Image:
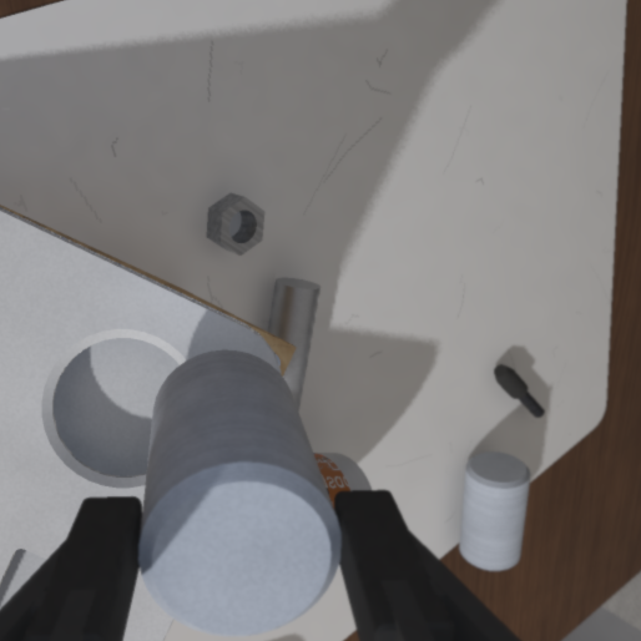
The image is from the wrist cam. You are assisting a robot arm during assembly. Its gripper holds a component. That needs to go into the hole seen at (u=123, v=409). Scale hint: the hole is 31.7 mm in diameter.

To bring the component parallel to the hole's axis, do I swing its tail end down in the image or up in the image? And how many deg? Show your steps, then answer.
Tip at (224, 413)
50 mm back along its center line: (240, 547)
If it were straight, that would be at (225, 469)
The difference has a component of 81.2 px down in the image
At about 6.6 px/mm, that's 81.2 / 6.6 = 12.3 mm
Its tail end leans asin(12.3 / 50) = 14° that way, so its tip points up in the image
So: 14 deg up
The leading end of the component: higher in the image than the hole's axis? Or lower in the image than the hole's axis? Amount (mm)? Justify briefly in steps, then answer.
Tip at (224, 413), hole at (123, 409)
Gap along the axis ≈ 7.6 mm
Pushed straight in, it lands at (224, 408)
Its miss has a component of 0.3 px up in the image
Scale that way ≈ 4.44 px/mm
Offset = 0.3 / 4.44 = 0.1 mm
So: 0.1 mm higher
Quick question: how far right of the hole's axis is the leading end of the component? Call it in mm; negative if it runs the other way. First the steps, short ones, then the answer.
Tip at (224, 413), hole at (123, 409)
Gap along the axis ≈ 7.6 mm
Pushed straight in, it lands at (224, 408)
Its miss has a component of 101.0 px right
Scale that way ≈ 4.51 px/mm
Offset = 101.0 / 4.51 = 22.4 mm
So: 22.4
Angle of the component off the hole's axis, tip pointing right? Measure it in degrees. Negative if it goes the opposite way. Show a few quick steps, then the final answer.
Tip at (224, 413)
50 mm back along its center line: (240, 547)
If it were straight, that would be at (225, 469)
The difference has a component of 14.8 px right
At about 6.75 px/mm, that's 14.8 / 6.75 = 2.2 mm
Its tail end leans asin(2.2 / 50) = 3° that way, so its tip points left
So: -3
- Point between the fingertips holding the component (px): (238, 521)
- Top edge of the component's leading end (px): (224, 356)
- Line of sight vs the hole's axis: 12 deg
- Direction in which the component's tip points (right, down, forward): [-0.10, -0.33, 0.94]
